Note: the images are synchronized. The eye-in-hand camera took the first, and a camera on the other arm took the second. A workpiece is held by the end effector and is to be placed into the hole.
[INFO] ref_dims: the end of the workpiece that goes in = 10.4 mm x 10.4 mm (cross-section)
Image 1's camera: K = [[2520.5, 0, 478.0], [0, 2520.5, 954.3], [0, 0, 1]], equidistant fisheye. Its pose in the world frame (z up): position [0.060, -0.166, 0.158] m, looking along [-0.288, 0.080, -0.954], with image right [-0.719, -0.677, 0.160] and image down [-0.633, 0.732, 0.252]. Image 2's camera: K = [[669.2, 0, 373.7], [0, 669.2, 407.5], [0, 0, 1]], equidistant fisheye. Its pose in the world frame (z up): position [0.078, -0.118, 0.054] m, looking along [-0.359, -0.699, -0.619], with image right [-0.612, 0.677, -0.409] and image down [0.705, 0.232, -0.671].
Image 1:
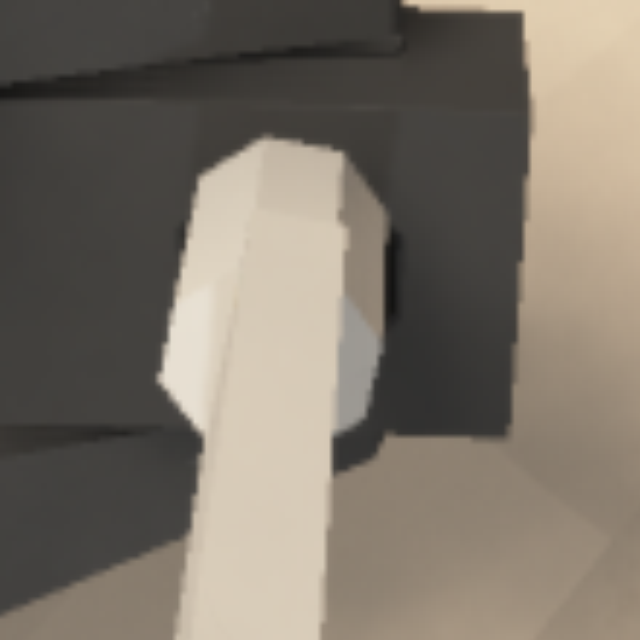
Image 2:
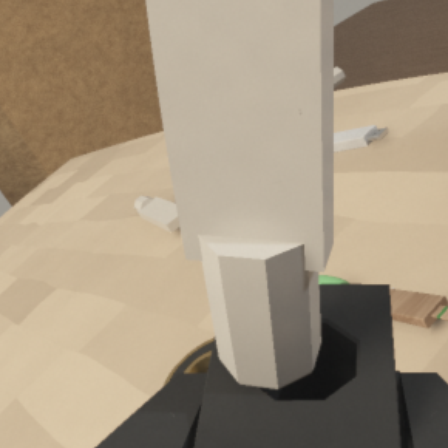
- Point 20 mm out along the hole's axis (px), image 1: (271, 445)

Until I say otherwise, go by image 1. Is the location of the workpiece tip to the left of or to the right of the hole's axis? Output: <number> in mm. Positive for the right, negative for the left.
-0.5
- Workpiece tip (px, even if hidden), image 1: (286, 225)
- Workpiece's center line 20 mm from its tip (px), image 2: (254, 196)

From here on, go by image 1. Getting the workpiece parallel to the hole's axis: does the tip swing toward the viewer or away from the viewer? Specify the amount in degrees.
0°

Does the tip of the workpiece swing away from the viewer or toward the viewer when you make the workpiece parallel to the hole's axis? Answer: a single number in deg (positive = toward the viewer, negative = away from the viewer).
0
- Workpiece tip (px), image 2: (270, 353)
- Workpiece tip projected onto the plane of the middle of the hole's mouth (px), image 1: (286, 219)
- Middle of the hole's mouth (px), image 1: (289, 275)
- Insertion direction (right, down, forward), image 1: [-0.02, -0.65, 0.76]

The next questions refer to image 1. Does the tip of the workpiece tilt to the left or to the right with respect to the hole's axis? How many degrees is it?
0°

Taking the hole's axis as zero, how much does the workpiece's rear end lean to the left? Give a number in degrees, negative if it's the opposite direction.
0
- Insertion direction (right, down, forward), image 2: [-0.03, 0.65, 0.76]
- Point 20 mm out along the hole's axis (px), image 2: (293, 201)
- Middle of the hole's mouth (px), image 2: (302, 357)

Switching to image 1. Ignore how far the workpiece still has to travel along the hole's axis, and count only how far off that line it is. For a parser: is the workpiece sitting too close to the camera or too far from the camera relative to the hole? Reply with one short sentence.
It is too close to the camera.

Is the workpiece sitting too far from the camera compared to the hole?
No
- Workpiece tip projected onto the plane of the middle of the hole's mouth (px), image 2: (271, 358)

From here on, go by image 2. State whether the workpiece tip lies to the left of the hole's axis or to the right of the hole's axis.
Left
